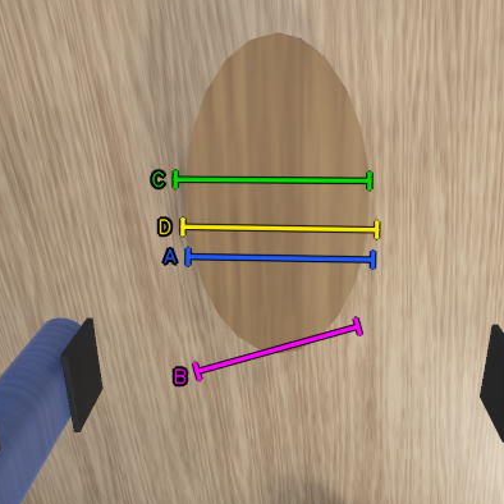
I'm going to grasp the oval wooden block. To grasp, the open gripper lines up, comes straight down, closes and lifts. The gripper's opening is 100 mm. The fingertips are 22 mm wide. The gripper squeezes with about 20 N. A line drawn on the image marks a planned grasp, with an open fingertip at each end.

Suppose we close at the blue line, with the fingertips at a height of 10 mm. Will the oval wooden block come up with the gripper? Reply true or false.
true
